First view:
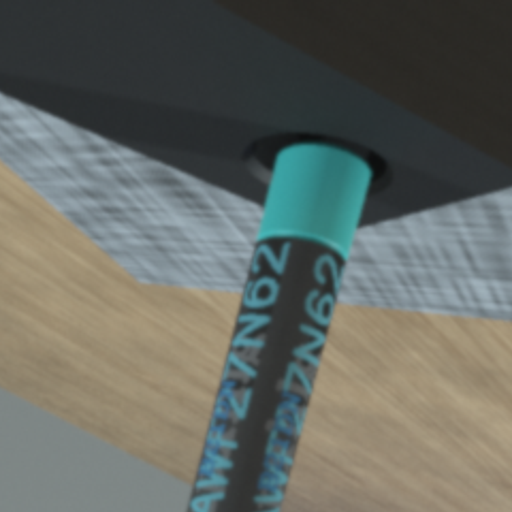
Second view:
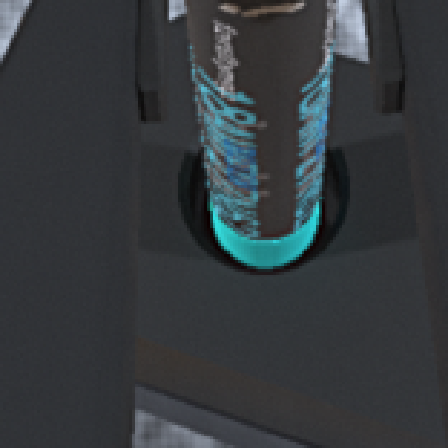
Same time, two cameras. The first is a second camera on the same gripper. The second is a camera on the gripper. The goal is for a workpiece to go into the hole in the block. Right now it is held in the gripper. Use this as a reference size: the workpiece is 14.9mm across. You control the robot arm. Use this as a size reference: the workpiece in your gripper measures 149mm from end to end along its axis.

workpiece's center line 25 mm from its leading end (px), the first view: (284, 316)
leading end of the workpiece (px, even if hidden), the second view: (265, 215)
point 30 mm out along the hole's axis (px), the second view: (253, 118)
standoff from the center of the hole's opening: 0.4 mm
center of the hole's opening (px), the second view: (263, 185)
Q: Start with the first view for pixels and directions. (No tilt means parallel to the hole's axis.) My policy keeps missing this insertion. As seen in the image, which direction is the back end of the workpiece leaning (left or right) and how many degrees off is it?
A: Left, 2 degrees
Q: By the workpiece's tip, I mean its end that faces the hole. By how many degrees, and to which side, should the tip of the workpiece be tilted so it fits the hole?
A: 2° to the left
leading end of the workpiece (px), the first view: (324, 161)
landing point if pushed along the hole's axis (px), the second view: (265, 215)
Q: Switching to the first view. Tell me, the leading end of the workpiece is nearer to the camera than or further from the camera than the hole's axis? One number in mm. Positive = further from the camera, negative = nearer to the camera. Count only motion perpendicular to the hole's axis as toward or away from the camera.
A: -4.2
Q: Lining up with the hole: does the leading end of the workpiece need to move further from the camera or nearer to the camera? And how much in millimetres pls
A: 4.2 mm further
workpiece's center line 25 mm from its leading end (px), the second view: (264, 161)
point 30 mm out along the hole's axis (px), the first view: (276, 350)
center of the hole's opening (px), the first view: (316, 168)
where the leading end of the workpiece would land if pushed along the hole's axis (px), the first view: (325, 158)
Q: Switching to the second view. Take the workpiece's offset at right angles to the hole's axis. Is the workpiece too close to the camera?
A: Yes.
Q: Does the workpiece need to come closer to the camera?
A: No.
